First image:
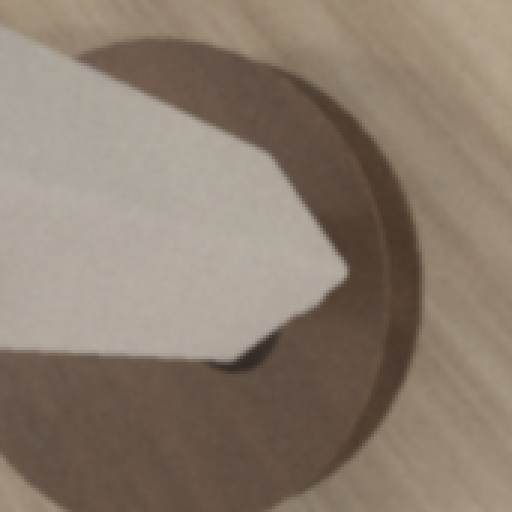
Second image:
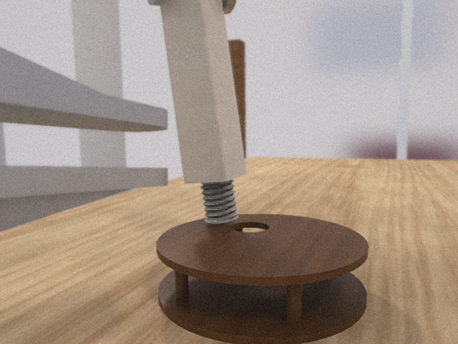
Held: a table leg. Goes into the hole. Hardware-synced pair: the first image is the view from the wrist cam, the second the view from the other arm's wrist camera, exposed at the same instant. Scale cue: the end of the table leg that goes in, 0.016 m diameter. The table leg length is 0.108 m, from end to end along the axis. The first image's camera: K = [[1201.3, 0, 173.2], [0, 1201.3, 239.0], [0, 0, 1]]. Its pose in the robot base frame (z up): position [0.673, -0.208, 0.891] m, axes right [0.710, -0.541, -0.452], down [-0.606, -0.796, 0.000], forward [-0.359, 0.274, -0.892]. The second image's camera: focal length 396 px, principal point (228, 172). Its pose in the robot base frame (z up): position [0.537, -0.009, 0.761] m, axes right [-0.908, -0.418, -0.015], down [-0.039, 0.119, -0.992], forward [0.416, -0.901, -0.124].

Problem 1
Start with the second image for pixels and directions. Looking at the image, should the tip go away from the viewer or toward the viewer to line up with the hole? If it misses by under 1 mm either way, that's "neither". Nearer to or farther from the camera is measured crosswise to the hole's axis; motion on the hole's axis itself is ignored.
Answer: toward
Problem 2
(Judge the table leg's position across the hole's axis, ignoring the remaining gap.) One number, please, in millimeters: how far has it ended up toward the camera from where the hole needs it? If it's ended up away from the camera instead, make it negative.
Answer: -5 mm
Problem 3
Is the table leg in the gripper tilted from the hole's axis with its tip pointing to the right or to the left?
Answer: right
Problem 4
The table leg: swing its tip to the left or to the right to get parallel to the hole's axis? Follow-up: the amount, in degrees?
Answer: left, 7°
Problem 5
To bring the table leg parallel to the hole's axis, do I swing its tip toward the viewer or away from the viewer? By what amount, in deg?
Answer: 0°
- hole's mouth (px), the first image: (230, 319)
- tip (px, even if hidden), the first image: (287, 267)
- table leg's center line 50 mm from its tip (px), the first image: (158, 233)
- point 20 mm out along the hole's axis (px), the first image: (175, 327)
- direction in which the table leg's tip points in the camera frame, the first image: [0.39, 0.10, 0.92]
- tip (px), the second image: (221, 219)
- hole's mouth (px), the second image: (249, 226)
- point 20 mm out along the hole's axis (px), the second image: (249, 182)
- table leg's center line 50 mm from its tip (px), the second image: (206, 111)
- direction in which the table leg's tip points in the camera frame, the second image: [0.13, 0.98, 0.11]
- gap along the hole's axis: 2 mm
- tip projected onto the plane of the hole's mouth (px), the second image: (222, 224)
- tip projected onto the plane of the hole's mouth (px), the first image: (292, 266)
